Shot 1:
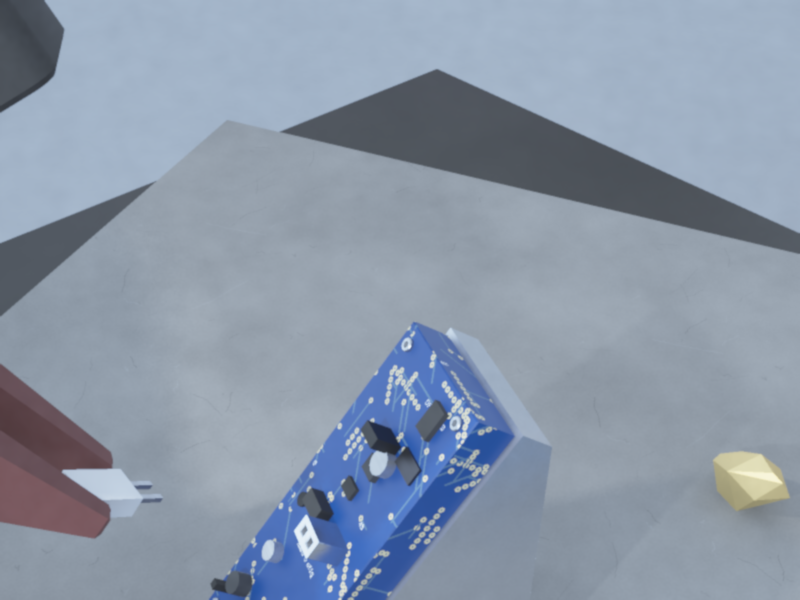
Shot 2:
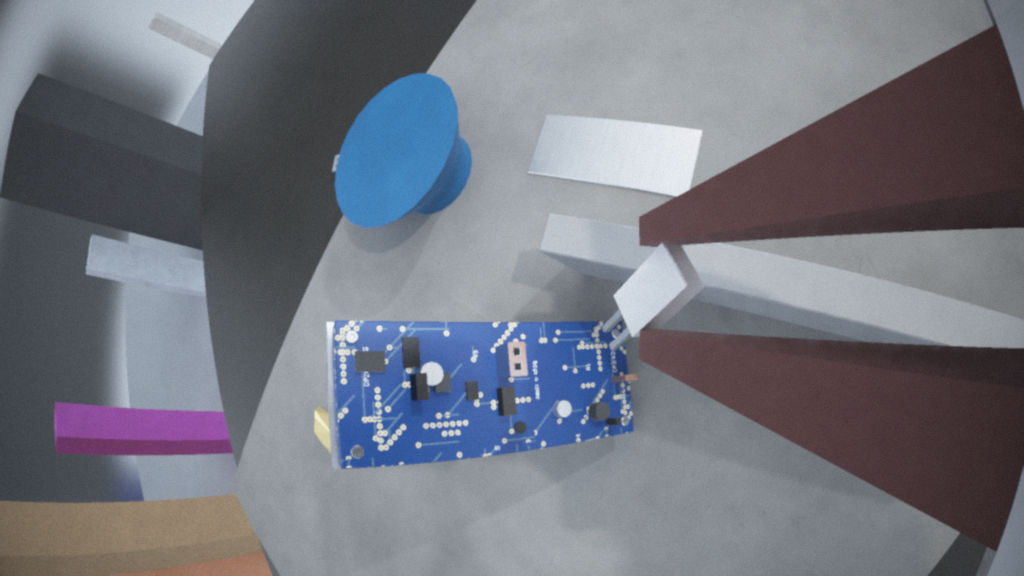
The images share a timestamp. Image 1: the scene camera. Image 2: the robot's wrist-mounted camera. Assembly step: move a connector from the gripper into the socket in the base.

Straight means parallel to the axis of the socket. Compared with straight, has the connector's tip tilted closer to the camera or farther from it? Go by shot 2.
Closer to the camera.
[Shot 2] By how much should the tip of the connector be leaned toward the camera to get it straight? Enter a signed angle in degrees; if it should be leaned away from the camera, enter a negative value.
-4.7°
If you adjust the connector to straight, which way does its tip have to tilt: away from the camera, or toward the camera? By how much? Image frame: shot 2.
Away from the camera, 4.7 degrees
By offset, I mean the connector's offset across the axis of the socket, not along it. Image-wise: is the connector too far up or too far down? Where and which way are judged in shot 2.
Too far down
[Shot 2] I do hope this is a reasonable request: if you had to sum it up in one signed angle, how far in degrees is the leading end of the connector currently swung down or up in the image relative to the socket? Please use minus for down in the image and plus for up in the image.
-21.2°
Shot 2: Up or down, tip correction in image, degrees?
Up 21.2°
